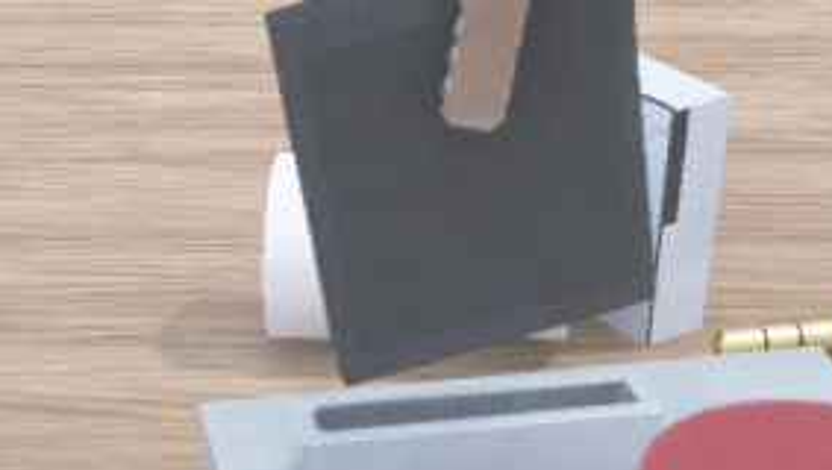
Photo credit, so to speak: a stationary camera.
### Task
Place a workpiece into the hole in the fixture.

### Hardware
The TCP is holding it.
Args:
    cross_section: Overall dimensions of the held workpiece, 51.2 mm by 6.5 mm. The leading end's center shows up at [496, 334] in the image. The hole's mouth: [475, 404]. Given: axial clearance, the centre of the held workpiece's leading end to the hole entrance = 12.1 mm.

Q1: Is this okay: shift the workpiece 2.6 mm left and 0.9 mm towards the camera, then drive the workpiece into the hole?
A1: Not yet. Swing the workpiece's rear end 9.9 degrees right and 7.3 degrees away from the camera, pivoting on its leading end. Then make that move, and guide it straight in.
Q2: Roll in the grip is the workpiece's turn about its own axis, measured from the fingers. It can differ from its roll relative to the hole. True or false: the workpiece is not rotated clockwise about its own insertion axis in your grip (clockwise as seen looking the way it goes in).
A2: True
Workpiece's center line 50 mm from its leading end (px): [454, 37]
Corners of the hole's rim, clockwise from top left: [310, 407], [625, 378], [640, 400], [320, 431]
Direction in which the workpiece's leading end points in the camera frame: [0.21, 0.72, 0.67]
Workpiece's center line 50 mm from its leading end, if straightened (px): [516, 16]
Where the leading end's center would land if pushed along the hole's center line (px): [492, 402]
